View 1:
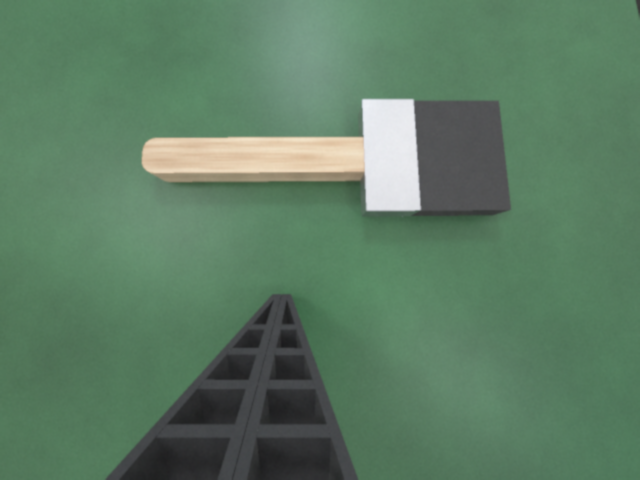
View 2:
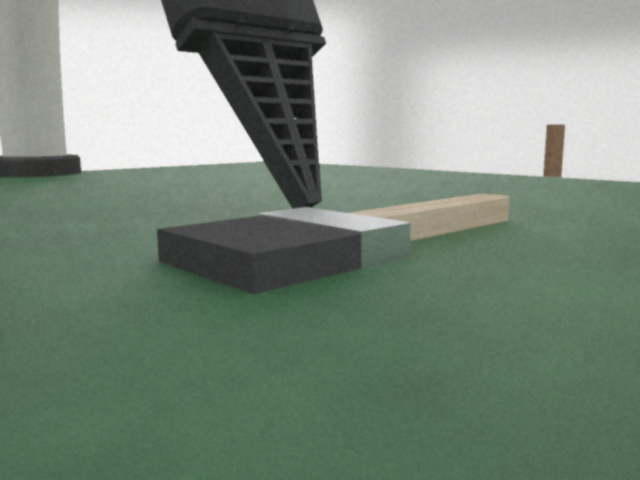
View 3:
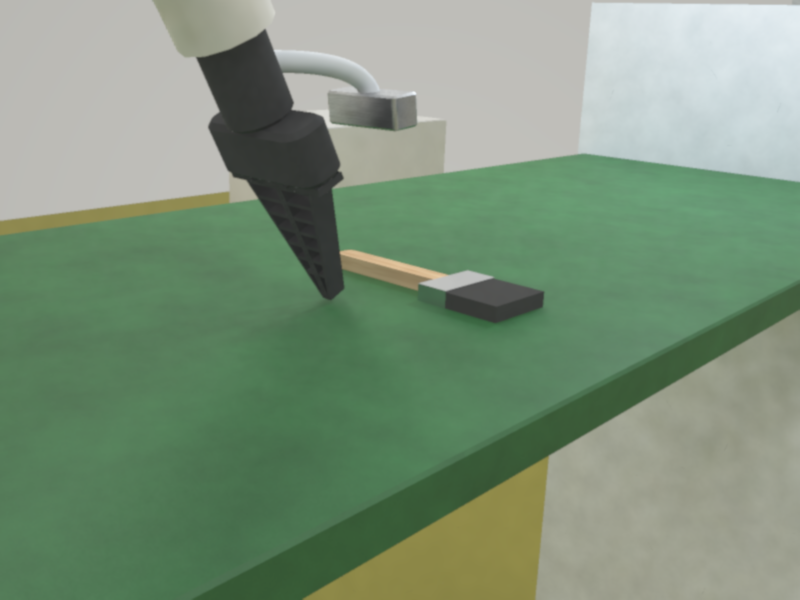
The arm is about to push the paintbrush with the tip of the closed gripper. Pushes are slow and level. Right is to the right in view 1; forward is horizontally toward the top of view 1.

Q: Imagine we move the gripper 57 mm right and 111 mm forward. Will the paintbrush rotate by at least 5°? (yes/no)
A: yes
